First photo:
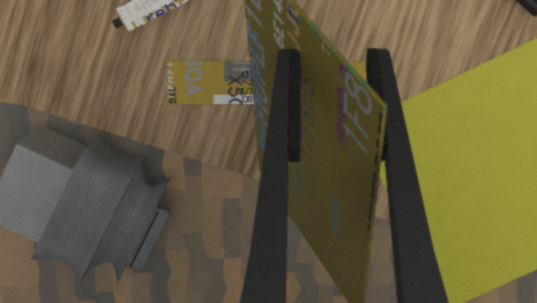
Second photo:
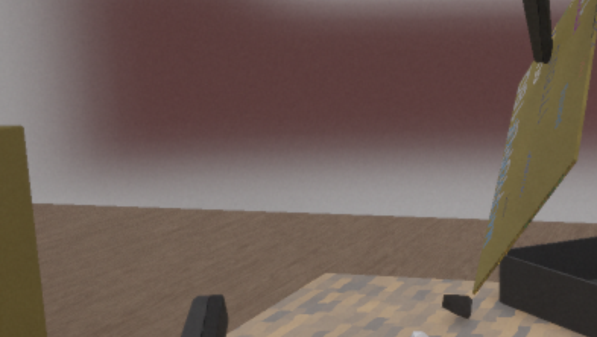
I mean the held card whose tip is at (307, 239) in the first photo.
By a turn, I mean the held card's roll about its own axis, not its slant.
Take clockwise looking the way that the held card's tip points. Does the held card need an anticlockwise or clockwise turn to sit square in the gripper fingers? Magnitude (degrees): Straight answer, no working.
Clockwise, 31.1°

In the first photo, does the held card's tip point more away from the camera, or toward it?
Away
